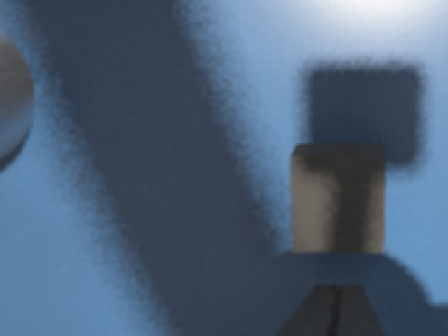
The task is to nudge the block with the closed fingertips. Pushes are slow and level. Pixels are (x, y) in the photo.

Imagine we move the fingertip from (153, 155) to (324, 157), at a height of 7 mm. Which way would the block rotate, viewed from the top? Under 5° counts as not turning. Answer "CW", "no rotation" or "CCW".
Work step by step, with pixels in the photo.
In the photo, it goes mostly right.
The center of mass is at (339, 195).
The push's line passes above the center of mass.
Pushing right, above the center of mass, turns it clockwise.
Answer: CW
